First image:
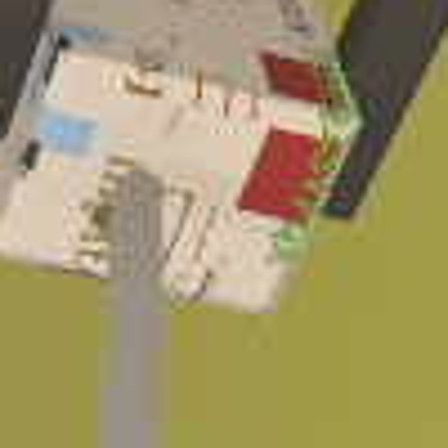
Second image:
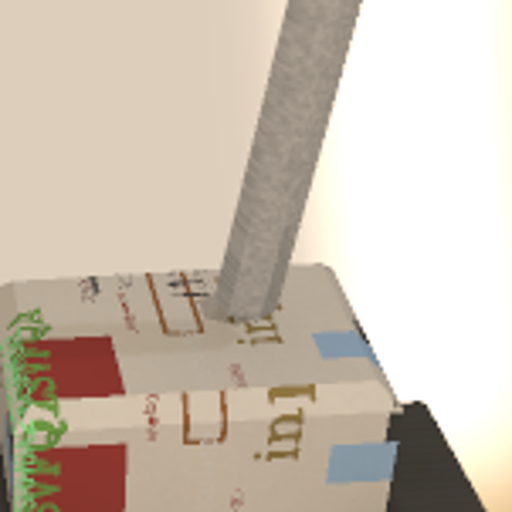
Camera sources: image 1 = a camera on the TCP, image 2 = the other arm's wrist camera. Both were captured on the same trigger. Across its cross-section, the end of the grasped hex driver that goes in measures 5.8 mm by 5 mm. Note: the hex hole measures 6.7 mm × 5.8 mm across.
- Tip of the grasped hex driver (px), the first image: [137, 190]
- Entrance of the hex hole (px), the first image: [121, 215]
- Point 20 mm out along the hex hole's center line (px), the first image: [141, 310]
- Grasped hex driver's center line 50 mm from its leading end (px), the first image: [129, 432]
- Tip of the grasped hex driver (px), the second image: [244, 306]
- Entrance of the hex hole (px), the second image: [231, 307]
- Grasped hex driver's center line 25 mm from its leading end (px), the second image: [312, 47]
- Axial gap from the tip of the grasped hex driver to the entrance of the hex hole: 3 mm
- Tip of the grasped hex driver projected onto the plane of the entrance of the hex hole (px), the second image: [241, 333]
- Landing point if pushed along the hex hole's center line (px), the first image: [135, 177]
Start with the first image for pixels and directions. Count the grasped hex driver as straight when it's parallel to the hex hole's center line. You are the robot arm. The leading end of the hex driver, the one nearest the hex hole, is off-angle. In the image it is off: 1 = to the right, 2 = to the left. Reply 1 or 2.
1
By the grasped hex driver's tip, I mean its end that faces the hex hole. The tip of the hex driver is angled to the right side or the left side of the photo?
It is angled to the right side.
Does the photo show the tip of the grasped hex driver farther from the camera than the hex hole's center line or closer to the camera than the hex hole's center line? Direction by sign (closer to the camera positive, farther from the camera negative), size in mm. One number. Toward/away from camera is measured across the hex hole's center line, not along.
4
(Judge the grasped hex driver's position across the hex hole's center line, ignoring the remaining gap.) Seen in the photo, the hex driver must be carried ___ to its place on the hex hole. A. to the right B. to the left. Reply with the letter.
B
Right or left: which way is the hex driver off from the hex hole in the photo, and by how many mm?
Right, 2 mm
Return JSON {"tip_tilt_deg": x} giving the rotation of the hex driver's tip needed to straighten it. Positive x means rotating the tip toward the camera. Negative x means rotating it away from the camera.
{"tip_tilt_deg": 5}
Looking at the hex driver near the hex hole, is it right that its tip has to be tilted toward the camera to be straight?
Yes
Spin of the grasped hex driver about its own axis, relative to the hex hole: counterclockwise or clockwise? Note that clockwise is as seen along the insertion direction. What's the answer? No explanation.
Counterclockwise
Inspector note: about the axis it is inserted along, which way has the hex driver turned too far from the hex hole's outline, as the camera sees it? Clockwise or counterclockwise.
counterclockwise
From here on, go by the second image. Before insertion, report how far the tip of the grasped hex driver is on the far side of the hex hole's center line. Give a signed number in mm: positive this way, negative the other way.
-5
